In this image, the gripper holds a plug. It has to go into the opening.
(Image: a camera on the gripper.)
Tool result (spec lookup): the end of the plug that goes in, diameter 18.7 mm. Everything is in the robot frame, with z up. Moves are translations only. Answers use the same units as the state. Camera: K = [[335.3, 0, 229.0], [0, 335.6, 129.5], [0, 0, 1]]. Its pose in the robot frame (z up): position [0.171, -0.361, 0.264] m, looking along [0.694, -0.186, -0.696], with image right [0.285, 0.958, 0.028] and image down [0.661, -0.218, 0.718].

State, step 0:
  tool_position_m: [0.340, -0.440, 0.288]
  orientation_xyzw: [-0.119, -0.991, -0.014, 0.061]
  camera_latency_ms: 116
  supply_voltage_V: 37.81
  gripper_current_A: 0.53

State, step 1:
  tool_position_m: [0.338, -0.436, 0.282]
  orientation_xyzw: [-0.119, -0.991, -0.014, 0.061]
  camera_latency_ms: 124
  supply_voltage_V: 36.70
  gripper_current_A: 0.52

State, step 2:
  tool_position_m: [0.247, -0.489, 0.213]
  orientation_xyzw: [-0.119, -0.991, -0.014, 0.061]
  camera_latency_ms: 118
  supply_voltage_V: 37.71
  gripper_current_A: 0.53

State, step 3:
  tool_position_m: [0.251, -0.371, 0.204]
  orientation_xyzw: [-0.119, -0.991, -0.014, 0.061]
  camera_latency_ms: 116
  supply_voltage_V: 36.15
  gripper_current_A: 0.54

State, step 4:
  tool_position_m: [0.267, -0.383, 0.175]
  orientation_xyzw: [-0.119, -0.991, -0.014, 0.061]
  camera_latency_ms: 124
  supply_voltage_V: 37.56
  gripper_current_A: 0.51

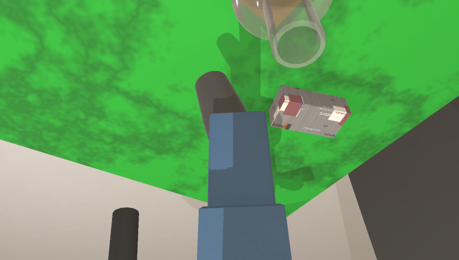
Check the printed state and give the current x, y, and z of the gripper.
[0.267, -0.383, 0.175]
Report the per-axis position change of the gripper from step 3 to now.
[0.016, -0.012, -0.029]
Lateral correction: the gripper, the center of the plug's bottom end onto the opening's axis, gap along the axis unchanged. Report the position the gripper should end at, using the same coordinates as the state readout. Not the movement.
[0.265, -0.341, 0.175]
